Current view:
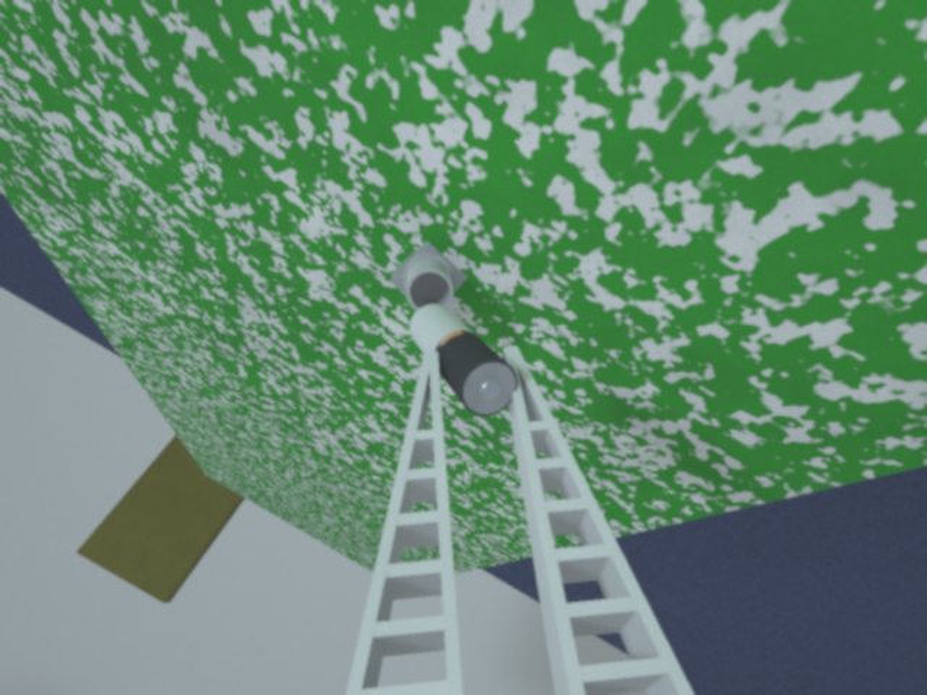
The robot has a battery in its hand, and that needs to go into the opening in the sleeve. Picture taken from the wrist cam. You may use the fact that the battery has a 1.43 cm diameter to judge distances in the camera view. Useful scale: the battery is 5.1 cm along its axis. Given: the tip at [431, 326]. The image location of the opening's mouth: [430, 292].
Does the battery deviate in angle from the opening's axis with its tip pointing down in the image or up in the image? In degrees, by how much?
0°

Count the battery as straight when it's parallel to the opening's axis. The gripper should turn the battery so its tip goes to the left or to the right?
So the tip goes to the right.

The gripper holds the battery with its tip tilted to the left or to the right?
The tip is tilted to the left.
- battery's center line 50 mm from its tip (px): [489, 388]
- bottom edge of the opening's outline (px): [430, 311]
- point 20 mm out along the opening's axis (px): [430, 305]
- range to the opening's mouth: 21.4 cm
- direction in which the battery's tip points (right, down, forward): [-0.33, -0.33, 0.88]
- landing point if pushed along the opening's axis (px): [430, 291]
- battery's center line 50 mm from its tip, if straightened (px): [435, 391]
